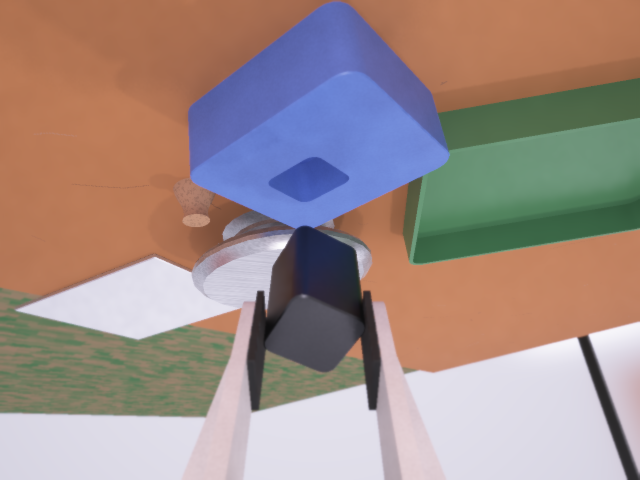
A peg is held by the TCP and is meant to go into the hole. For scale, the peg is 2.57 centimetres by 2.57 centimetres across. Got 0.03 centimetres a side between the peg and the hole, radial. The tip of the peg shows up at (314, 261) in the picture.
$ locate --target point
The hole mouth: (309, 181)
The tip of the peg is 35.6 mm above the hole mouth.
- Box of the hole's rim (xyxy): [263, 153, 353, 204]
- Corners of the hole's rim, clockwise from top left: (263, 183), (314, 153), (353, 178), (304, 204)
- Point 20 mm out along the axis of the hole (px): (315, 224)
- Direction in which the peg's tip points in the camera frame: [0.00, -0.53, 0.84]
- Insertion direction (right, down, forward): [-0.13, -0.90, 0.42]
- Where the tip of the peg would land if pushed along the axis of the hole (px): (302, 181)
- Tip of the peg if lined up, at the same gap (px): (321, 260)
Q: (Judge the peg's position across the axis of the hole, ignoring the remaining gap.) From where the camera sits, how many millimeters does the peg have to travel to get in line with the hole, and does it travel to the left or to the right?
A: 3 mm, to the right
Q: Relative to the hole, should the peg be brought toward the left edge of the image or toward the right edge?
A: It should be brought toward the right edge.
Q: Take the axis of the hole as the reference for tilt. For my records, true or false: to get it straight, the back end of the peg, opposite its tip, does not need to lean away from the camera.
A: False
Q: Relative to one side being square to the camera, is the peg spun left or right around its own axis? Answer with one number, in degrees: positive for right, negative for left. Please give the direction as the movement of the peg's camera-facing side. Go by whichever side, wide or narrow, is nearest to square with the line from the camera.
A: 29
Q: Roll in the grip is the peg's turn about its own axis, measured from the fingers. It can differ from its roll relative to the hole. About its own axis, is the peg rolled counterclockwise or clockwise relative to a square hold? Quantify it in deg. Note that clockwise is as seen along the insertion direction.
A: 29° clockwise
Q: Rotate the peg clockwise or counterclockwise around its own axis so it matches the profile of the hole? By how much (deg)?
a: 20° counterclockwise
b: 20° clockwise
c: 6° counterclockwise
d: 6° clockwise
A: b
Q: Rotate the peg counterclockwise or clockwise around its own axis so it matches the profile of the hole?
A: Clockwise
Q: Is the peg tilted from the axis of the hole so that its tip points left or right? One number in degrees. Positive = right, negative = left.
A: 4
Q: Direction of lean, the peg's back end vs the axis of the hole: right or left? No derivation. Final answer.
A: Left
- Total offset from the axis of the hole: 3 mm
